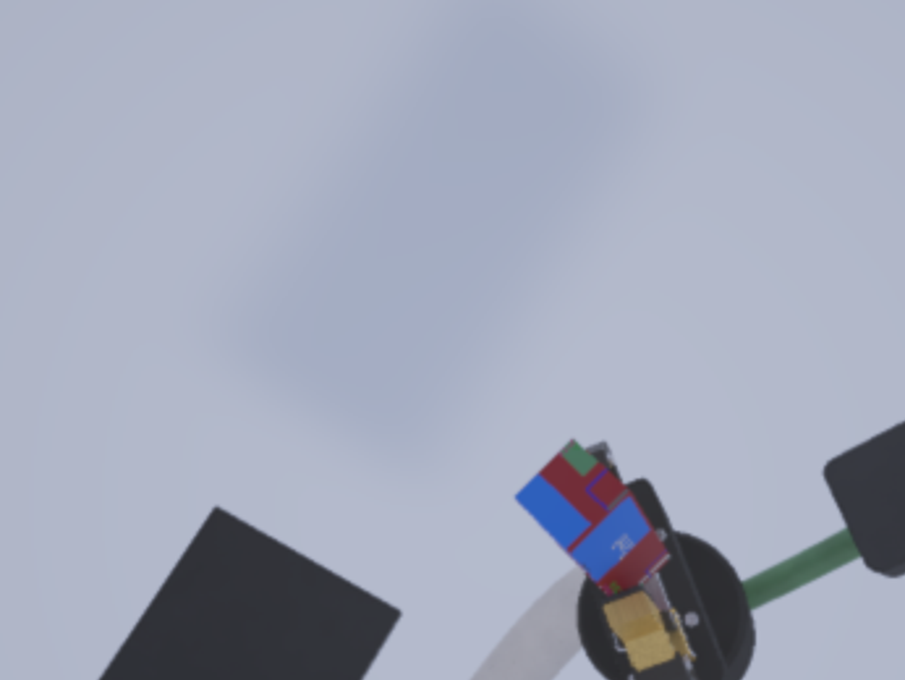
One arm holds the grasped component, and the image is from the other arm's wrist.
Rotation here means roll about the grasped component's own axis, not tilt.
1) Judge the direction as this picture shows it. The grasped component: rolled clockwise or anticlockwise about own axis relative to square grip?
Anticlockwise

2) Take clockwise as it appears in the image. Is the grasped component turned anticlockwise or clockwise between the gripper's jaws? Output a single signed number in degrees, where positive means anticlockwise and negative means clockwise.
25

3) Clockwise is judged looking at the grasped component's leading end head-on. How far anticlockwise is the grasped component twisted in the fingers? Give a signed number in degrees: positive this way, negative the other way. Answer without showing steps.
25
